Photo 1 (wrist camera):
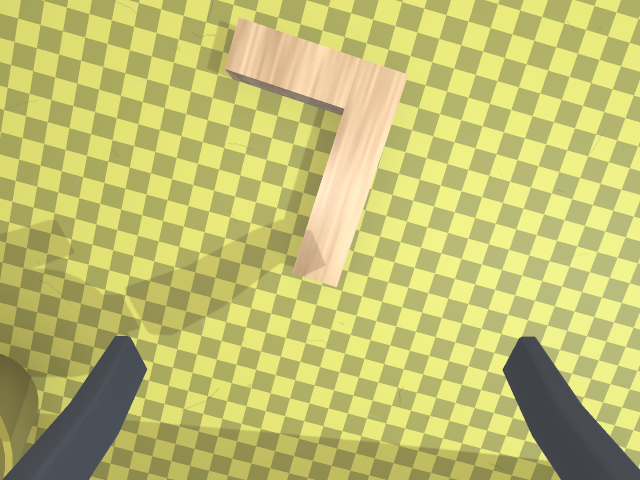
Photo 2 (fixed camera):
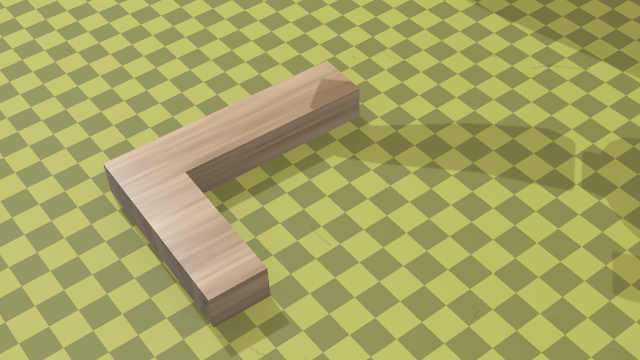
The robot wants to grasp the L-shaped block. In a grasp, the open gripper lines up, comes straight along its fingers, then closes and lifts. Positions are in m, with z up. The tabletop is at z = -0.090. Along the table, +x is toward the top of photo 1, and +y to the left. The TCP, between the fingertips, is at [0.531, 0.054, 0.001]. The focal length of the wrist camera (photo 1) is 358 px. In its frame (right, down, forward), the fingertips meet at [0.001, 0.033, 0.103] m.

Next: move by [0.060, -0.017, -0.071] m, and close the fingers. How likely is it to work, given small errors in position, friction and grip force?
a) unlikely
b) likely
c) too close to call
c

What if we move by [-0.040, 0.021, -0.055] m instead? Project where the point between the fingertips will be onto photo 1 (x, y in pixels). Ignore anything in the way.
[278, 383]

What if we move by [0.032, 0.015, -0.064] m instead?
[291, 223]

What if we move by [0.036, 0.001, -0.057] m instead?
[322, 217]

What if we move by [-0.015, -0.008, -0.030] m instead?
[344, 357]

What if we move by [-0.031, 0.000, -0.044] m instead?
[323, 378]

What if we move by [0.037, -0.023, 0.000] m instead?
[406, 227]
